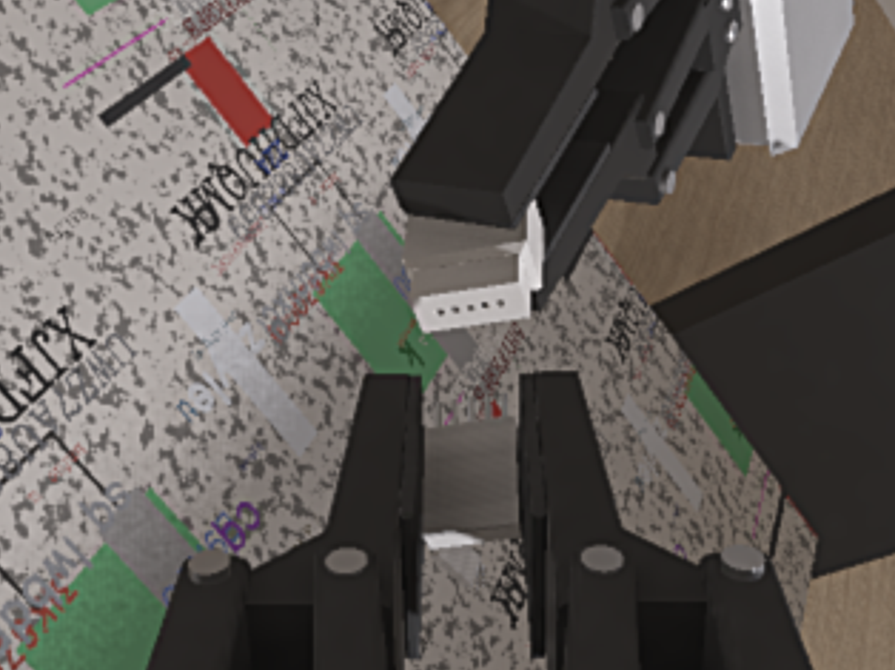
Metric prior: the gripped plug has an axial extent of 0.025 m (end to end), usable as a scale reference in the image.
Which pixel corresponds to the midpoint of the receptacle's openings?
(469, 308)
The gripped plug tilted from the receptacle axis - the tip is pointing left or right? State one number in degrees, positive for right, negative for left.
-4
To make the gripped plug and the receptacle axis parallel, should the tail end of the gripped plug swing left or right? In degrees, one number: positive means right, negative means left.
-4
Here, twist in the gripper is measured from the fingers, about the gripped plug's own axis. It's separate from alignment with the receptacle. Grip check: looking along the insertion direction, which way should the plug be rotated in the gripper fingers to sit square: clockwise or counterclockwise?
Clockwise
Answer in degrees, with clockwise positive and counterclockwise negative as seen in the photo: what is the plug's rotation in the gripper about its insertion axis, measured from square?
-12°
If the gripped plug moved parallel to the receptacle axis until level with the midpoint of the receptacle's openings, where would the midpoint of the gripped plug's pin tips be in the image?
(477, 300)
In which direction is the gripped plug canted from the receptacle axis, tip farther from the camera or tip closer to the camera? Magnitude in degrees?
0 degrees
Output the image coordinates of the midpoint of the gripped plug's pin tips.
(471, 398)
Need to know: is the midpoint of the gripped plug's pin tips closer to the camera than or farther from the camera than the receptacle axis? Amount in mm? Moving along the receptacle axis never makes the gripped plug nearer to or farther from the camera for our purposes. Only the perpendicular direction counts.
Closer, 1.8 mm
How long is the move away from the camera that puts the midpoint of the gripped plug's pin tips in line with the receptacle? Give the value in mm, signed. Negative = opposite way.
1.8
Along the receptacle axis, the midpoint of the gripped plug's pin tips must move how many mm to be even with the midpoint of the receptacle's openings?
20.9 mm
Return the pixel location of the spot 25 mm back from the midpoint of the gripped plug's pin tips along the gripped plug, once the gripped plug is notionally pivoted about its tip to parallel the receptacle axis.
(461, 536)
